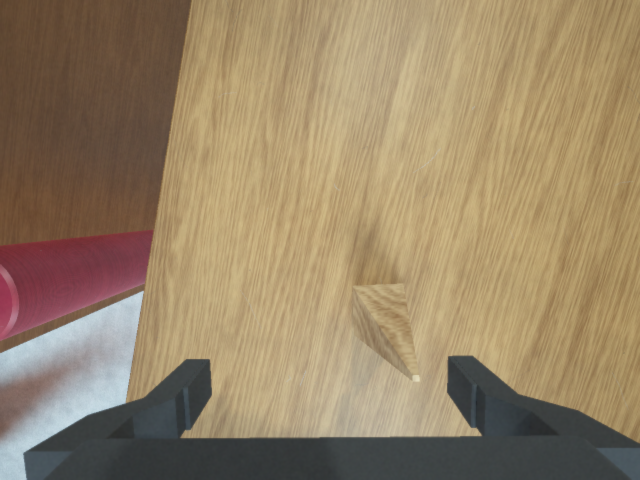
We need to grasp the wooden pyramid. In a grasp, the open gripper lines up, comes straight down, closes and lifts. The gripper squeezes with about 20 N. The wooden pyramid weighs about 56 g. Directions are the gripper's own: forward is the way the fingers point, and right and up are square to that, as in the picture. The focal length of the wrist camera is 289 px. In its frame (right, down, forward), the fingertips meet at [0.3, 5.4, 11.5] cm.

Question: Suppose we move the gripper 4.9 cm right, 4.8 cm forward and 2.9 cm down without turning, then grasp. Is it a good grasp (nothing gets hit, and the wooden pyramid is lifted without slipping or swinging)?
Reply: Yes.
